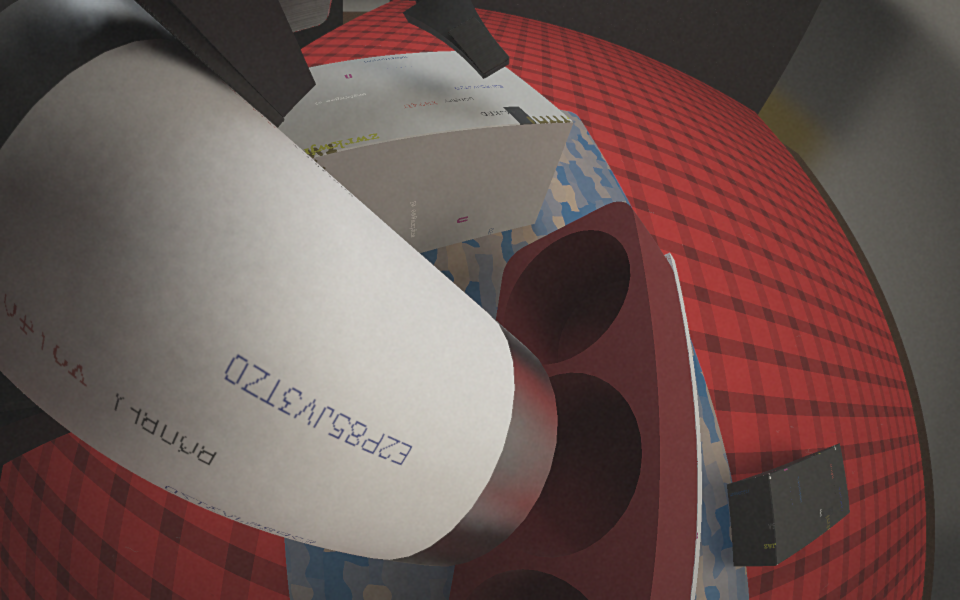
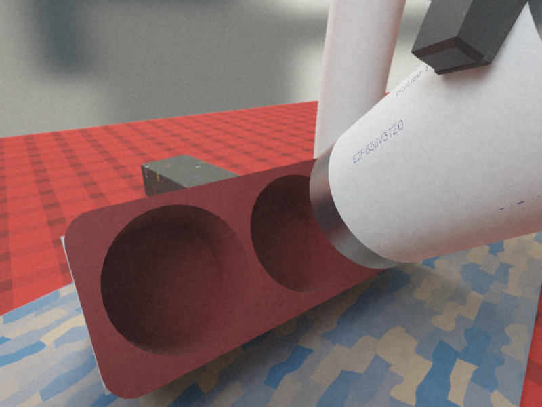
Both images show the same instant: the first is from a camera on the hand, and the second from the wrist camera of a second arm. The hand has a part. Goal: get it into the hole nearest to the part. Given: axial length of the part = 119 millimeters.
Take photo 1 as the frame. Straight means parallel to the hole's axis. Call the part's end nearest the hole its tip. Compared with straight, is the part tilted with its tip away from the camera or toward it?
It's tilted with its tip away from the camera.
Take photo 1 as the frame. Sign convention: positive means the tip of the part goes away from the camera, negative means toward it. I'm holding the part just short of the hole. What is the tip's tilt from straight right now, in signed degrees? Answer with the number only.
5
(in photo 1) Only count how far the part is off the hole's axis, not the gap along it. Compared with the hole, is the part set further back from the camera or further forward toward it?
Further forward
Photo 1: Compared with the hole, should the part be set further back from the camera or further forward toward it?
Further back
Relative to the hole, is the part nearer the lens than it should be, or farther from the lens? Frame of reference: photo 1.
Nearer
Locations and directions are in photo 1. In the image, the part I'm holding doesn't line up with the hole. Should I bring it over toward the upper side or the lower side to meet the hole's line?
upper
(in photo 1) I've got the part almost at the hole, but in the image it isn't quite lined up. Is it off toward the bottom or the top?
bottom
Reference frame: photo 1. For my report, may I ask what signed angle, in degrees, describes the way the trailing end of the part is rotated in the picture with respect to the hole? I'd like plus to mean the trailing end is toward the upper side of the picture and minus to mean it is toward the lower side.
+4°
